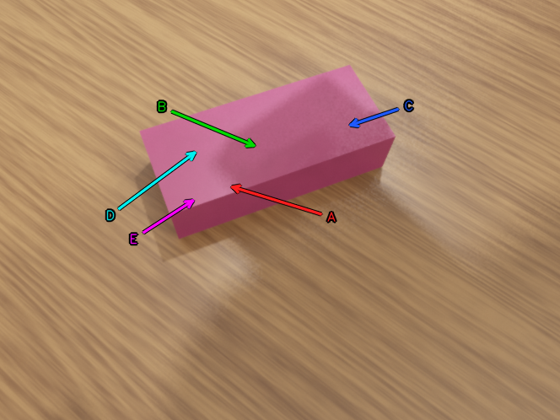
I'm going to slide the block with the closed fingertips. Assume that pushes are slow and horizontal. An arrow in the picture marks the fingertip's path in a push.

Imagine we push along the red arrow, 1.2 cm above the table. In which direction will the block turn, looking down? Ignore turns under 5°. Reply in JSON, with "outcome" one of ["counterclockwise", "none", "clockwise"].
{"outcome": "clockwise"}
